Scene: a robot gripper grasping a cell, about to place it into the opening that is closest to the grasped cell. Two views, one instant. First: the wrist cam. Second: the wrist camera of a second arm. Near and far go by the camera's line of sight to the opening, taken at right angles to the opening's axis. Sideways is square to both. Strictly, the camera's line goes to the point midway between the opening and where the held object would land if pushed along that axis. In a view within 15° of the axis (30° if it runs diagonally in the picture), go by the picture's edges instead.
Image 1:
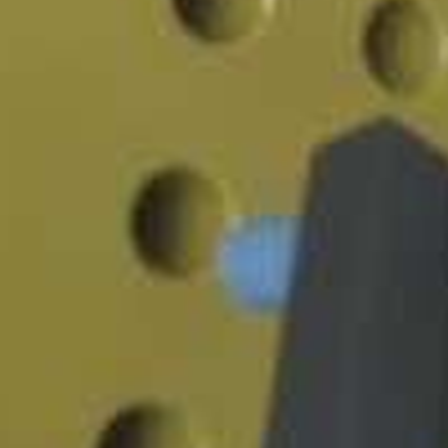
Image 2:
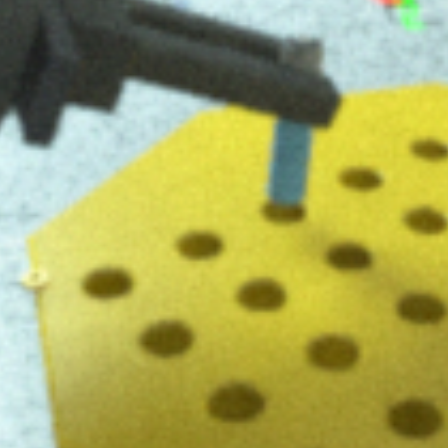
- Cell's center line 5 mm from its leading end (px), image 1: (283, 263)
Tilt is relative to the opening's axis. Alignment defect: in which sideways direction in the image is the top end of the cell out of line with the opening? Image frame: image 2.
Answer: Right
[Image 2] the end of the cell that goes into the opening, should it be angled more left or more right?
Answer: right
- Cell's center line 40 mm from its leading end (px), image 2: (302, 56)
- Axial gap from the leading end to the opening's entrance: 8 mm
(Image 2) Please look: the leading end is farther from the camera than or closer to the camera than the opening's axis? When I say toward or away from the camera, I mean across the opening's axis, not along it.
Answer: Closer
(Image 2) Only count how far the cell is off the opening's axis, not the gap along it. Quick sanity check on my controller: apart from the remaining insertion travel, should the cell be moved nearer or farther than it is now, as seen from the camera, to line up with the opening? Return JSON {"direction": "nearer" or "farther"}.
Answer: {"direction": "farther"}
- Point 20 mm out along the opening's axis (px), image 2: (284, 146)
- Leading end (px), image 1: (255, 263)
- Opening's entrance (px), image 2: (285, 210)
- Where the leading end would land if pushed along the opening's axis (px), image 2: (286, 220)
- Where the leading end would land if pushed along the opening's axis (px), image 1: (215, 256)
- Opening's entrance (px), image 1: (184, 224)
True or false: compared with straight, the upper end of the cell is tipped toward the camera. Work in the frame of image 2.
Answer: False
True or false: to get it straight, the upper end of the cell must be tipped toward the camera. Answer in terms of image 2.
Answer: True
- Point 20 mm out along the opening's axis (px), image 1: (284, 238)
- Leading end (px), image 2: (286, 195)
